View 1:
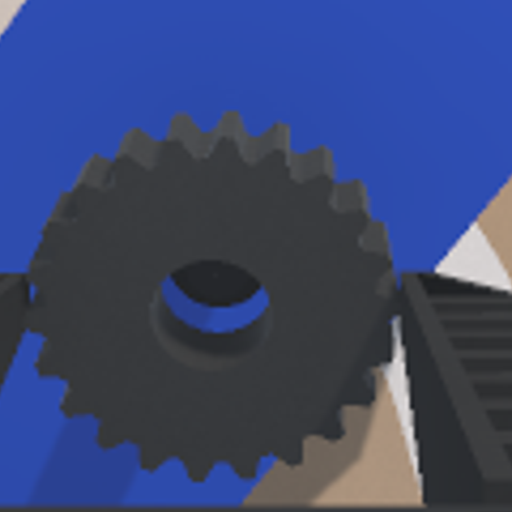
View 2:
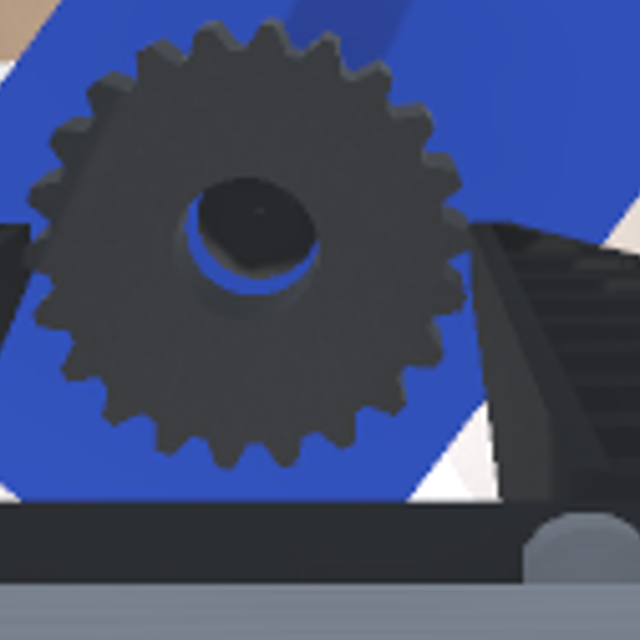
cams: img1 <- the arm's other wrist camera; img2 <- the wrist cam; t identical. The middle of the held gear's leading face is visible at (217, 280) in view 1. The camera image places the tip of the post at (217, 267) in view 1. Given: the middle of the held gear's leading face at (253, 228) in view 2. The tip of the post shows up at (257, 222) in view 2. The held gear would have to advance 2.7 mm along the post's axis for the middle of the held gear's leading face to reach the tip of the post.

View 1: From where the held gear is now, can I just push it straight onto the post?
Yes. It's lined up and straight, so push it straight on.
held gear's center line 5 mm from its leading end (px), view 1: (213, 302)
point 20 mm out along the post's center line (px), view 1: (201, 364)
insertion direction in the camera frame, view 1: [0.01, -0.27, 0.96]
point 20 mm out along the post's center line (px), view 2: (238, 279)
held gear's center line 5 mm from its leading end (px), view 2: (249, 241)
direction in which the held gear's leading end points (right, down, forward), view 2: [0.02, -0.06, 1.00]
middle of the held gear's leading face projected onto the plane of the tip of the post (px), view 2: (256, 221)
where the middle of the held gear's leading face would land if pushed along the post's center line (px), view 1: (218, 268)
